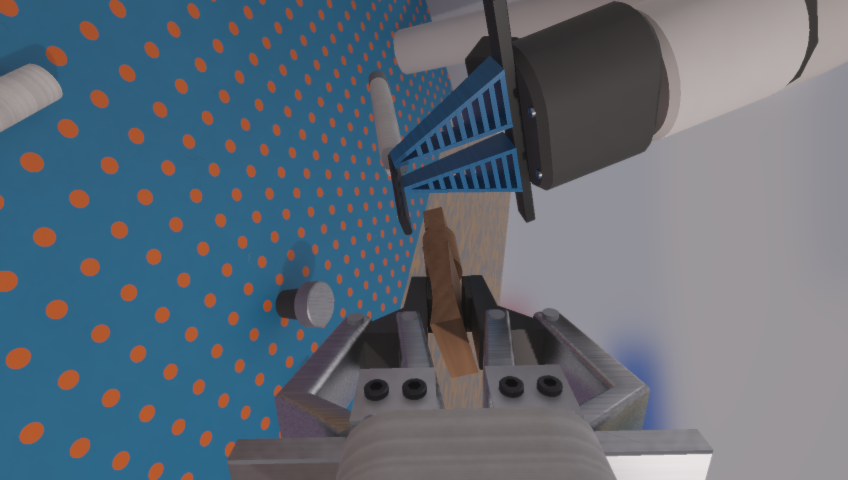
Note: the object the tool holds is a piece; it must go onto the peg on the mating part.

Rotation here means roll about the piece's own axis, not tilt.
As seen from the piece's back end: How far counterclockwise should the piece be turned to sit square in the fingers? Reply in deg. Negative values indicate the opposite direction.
-13
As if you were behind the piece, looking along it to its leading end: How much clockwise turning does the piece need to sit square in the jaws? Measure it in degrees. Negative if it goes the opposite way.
13
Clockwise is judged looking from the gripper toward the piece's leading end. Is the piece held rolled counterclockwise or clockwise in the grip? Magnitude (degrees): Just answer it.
13° counterclockwise
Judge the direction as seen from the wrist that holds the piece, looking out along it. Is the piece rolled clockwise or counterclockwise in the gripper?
Counterclockwise
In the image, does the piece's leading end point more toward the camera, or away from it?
Away
